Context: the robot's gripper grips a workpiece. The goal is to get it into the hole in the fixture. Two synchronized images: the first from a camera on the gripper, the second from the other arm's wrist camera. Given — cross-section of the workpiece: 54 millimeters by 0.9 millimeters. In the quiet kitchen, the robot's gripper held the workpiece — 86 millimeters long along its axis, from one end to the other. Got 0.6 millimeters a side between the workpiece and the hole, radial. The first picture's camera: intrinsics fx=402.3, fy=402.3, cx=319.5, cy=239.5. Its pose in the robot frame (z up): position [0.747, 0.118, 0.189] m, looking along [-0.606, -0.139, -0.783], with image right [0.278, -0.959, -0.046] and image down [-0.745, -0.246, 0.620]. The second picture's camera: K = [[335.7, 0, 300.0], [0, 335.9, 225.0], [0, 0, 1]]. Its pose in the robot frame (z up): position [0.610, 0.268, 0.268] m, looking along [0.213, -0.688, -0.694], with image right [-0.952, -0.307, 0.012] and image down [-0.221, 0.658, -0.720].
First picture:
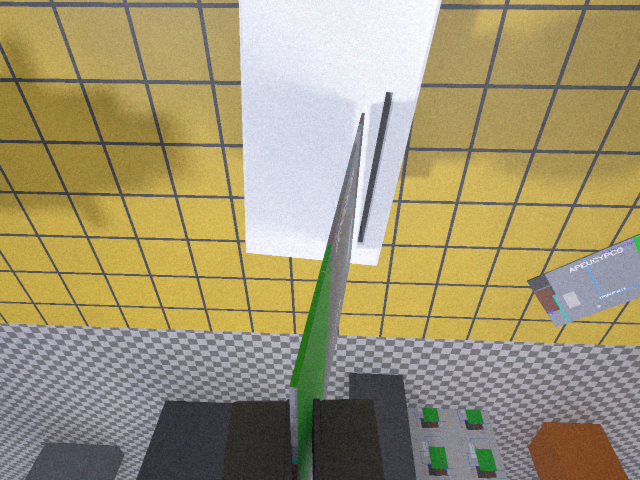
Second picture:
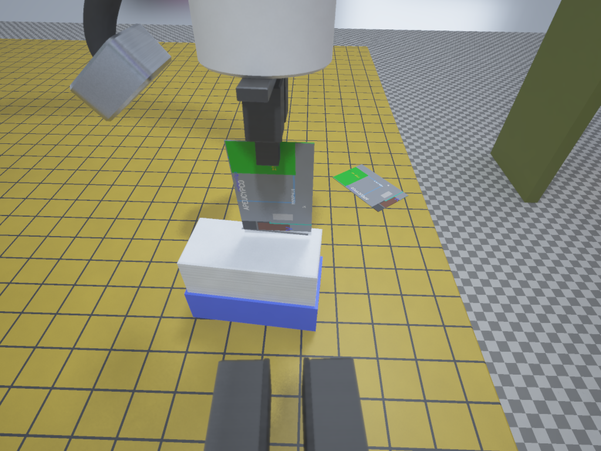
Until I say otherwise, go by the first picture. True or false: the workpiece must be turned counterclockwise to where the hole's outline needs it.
False
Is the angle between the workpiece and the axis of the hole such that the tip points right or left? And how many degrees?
right, 7°
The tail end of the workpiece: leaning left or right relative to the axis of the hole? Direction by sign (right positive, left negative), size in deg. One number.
-7
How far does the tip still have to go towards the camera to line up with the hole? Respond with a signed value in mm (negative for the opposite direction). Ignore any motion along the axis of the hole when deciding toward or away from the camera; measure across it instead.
2.1
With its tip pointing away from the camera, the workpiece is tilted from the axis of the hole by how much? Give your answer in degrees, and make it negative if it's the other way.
2
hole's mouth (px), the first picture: [372, 177]
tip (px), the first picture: [355, 195]
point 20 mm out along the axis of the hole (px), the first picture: [376, 212]
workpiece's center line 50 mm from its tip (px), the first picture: [331, 312]
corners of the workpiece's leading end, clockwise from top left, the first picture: [361, 117], [364, 117], [350, 257], [348, 257]
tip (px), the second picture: [277, 230]
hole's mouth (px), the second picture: [274, 231]
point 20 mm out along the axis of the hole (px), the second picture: [273, 212]
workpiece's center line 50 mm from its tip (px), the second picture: [273, 184]
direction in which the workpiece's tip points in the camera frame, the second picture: [0.00, 0.62, 0.78]
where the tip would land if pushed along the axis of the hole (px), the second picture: [277, 236]
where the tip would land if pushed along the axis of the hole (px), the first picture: [355, 185]
